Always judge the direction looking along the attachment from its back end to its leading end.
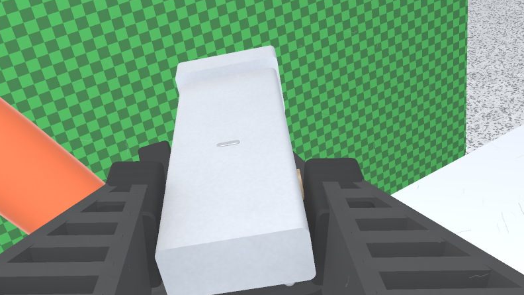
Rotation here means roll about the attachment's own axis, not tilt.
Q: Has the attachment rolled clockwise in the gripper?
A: No
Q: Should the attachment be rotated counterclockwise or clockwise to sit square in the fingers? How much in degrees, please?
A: Clockwise, 10 degrees
